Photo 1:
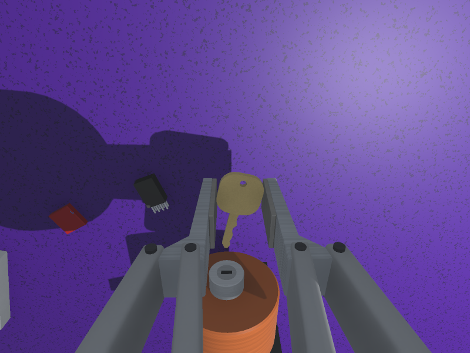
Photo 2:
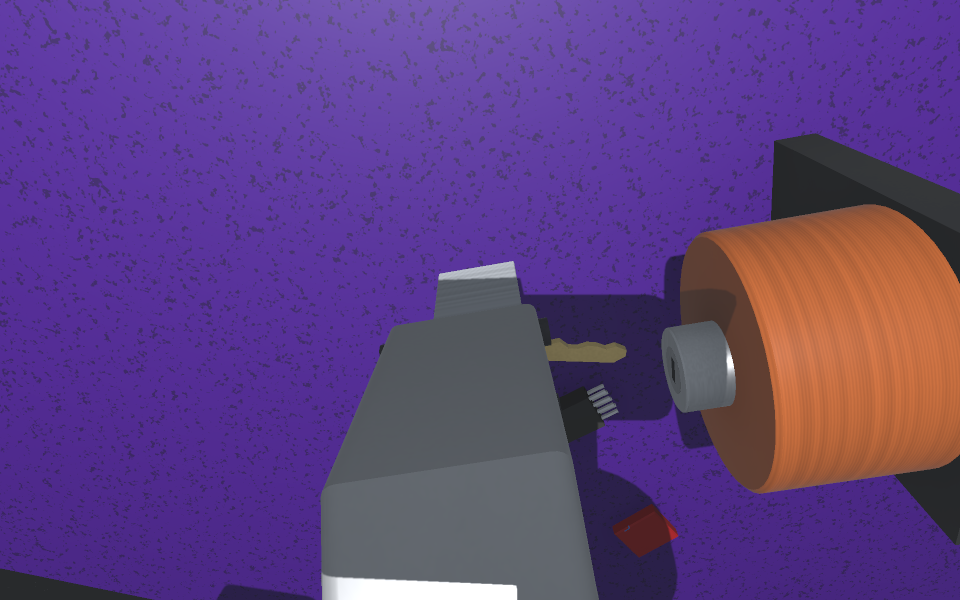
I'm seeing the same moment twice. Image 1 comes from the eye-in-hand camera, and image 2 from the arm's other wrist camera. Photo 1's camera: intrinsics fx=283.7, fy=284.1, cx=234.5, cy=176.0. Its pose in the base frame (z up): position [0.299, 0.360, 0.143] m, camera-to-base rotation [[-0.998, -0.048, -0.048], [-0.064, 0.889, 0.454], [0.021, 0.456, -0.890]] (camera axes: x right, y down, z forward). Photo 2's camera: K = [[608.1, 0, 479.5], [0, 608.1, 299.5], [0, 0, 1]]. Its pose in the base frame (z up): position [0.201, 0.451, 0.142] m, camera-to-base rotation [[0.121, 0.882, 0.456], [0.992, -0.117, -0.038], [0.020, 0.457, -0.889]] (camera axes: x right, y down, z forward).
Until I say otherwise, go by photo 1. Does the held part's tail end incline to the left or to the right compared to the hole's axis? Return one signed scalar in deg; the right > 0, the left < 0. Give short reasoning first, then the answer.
Leading end at [225, 246]
50 mm back along its center line: [244, 177]
If it were straight, that would be at [225, 176]
The difference has a component of 19.0 px to the right
At about 1.79 px/mm, that's 19.0 / 1.79 = 10.6 mm
Its tail end leans asin(10.6 / 50) = 12° that way, so its leading end points to the left
Answer: 12
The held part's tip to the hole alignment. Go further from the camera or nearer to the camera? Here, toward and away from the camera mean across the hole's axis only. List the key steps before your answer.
Photo 1: leading end at [225, 246], hole at [226, 272]
Photo 2: leading end at [625, 351], hole at [673, 370]
Let g be the gap along the axis, d the offset away from photo 1's camera, and s the offset to the right in photo 1
s ≈ -0.3 mm
In photo 1 it looks 15.5 mm out along the axis: 0.7 g + 0.72 d = 15.5
In photo 2 it looks 11.4 mm out along the axis: 0.98 g + 0.18 d - 0.13 s = 11.4
Solving: g = 9.3 mm, d = 12.5 mm
Answer: Nearer
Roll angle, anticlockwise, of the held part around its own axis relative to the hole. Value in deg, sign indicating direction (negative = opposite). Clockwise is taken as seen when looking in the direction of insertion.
0
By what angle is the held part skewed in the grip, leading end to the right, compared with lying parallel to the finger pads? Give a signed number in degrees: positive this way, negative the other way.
-12
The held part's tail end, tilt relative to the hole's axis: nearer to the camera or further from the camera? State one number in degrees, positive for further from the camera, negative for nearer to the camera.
1
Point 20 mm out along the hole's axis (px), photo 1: [226, 246]
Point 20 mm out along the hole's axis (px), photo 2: [594, 382]
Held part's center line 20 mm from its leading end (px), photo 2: [552, 349]
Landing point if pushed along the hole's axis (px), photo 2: [659, 345]
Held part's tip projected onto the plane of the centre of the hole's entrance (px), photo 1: [226, 257]
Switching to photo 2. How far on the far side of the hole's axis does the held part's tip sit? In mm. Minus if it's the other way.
10.5
